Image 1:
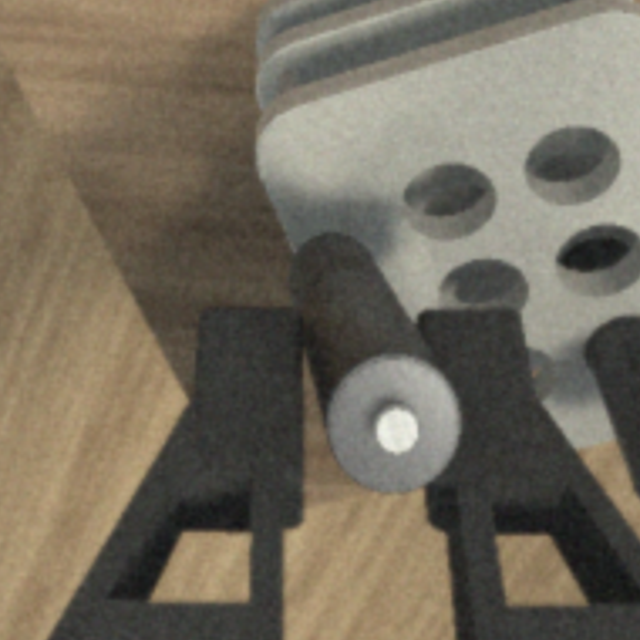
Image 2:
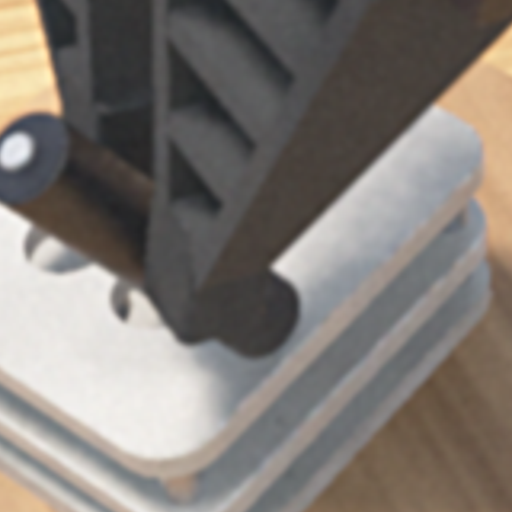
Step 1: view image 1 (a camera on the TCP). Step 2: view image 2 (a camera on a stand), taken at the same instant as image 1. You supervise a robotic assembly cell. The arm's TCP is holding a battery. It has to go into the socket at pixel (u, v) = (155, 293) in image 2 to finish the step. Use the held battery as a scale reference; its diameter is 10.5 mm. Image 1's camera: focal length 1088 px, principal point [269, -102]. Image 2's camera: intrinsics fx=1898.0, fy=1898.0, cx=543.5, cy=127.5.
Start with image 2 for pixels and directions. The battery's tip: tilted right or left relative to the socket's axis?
right

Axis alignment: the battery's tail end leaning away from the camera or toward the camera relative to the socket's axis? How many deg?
toward, 7°

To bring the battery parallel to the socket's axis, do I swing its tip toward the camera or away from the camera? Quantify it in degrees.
toward, 7°

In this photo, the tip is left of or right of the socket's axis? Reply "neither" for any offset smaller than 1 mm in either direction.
right

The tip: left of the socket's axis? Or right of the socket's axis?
right

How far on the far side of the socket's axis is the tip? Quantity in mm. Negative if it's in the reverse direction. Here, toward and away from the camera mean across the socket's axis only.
-10

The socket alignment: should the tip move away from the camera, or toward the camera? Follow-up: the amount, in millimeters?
away, 10 mm
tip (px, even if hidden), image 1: [332, 277]
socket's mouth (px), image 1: [449, 202]
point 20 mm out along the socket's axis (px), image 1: [481, 332]
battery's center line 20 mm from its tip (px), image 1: [354, 329]
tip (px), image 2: [264, 318]
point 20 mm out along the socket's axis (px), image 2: [128, 180]
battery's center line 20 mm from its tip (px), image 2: [164, 251]
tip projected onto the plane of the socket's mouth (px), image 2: [267, 337]
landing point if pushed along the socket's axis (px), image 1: [330, 255]
